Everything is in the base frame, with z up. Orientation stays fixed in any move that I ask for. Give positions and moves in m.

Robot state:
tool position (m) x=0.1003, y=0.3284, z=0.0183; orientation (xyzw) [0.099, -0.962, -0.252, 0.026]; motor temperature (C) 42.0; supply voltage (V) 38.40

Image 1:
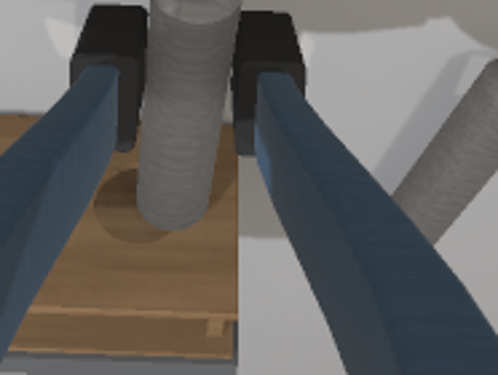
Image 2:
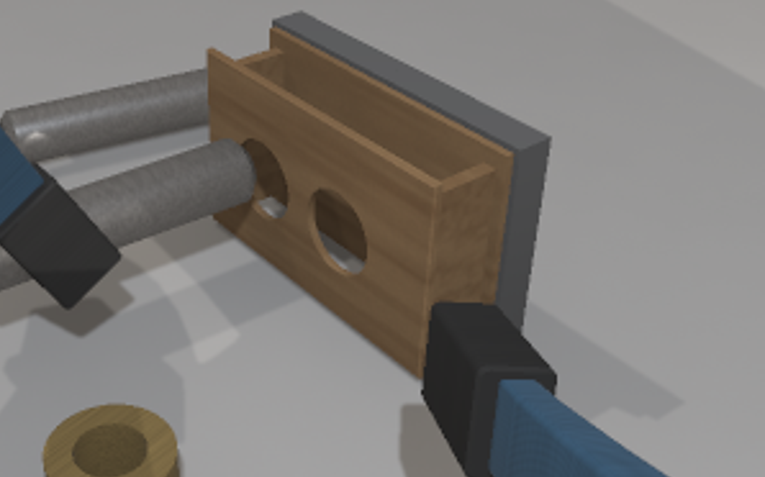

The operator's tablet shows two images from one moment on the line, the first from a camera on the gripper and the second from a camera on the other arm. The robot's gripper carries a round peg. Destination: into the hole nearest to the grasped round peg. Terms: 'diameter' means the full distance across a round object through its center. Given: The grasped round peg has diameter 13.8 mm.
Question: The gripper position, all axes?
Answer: x=0.1003, y=0.3284, z=0.0183
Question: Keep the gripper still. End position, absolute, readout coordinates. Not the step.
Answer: x=0.1003, y=0.3284, z=0.0183
